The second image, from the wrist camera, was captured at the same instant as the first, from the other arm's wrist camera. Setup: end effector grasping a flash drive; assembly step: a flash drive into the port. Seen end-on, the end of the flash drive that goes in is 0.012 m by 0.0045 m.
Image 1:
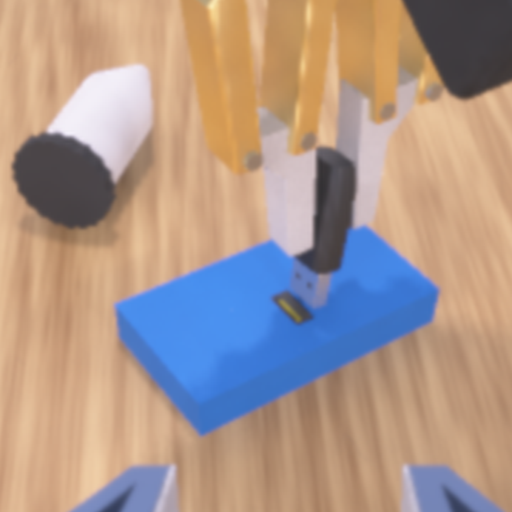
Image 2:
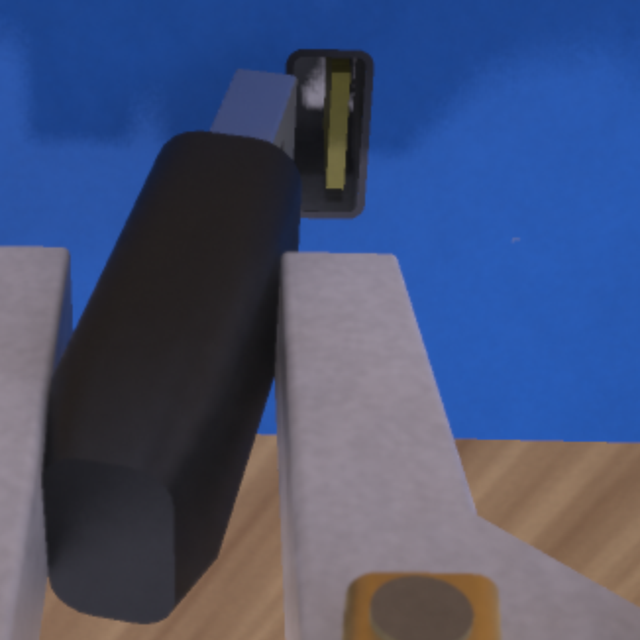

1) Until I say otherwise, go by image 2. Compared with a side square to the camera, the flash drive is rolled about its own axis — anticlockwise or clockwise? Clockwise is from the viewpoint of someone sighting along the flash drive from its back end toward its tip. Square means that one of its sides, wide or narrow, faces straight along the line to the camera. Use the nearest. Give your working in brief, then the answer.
Across its tip, its midline runs from [234, 139] to [294, 146]
Square to the camera, that would run from [236, 131] to [293, 154]
So it's rolled about 17° anticlockwise
So: anticlockwise

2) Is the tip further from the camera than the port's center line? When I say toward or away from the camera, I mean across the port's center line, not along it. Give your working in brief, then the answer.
Image 2: tip at [264, 142], port at [326, 136]
Image 1: tip at [307, 296], port at [292, 307]
Let g be the gap along the axis, d the offset away from image 2's camera, and s the offset to the right in image 2
s ≈ -4.6 mm
In image 2 it looks 0.2 mm out along the axis: 0.45 g + 0.89 d + 0.04 s = 0.2
In image 1 it looks 3.3 mm out along the axis: 0.73 g + 0.52 d - 0.44 s = 3.3
Solving: g = 2.3 mm, d = -0.7 mm
So: no

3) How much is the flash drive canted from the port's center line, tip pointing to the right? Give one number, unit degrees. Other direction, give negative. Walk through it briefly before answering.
Tip at [264, 142]
30 mm back along its center line: [163, 402]
If it were straight, that would be at [260, 375]
The difference has a component of 99.0 px to the left
At about 16.81 px/mm, that's 99.0 / 16.81 = 5.9 mm
Its back end leans asin(5.9 / 30) = 11° that way, so its tip points to the right
So: 11

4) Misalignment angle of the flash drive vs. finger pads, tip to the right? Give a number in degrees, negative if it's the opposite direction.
12

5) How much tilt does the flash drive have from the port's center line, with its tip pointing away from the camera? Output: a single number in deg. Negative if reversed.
-5

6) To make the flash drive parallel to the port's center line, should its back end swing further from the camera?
no

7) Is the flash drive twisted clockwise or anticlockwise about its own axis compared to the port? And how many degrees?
1° clockwise

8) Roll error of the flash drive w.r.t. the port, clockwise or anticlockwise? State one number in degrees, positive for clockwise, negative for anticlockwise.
1
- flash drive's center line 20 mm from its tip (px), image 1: [318, 233]
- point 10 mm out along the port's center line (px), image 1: [293, 280]
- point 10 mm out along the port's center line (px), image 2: [329, 201]
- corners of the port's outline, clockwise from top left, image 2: [294, 56], [366, 57], [356, 212], [288, 210]
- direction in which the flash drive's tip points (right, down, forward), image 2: [0.22, -0.65, 0.73]
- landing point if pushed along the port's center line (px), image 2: [264, 129]
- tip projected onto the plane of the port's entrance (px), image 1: [306, 302]

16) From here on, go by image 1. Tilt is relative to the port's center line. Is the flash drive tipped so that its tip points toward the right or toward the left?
Its tip points toward the left.
